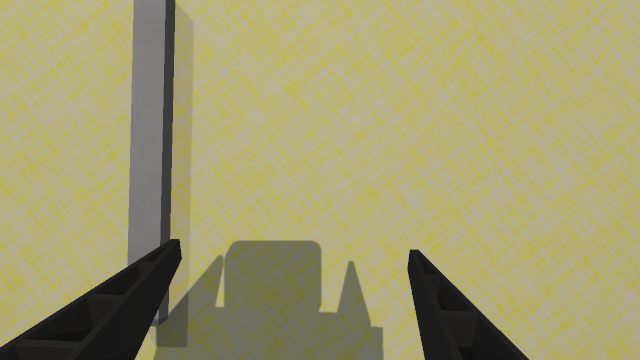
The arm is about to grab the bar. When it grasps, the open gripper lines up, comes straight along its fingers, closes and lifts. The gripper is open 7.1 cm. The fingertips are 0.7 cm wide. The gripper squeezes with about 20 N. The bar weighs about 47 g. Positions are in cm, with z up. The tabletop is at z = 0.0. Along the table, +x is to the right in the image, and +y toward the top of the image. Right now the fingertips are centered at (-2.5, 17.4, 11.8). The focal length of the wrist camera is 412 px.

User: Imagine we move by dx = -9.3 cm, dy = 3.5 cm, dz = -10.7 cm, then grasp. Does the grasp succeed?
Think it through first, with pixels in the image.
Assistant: Open fingertips: (87, 159) and (209, 164)
Their height above the table: 1.1 cm
Way in: clear.
The fingers overlap it by 0.5 cm from their tips.
Width at the pads: 1.8 cm
Once gripped, the pads press on it head-on.
Weight: about 47 g
Center of mass: (151, 157)
The pads can hold that.
Answer: Yes

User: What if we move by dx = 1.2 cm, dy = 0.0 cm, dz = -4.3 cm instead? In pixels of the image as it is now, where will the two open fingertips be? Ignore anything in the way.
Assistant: (245, 234) and (416, 242)

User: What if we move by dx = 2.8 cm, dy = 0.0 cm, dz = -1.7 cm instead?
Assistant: (276, 241) and (478, 250)
